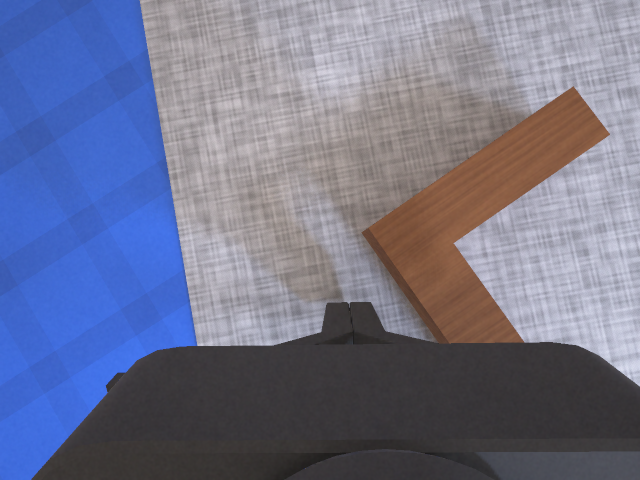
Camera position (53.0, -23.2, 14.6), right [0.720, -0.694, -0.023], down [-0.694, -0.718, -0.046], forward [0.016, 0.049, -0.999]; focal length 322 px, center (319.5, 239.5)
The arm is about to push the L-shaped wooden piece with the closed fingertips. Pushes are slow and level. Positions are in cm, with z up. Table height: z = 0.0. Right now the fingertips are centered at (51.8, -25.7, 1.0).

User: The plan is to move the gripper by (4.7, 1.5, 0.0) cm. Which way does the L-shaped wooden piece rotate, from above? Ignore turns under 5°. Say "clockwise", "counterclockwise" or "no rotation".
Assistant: clockwise
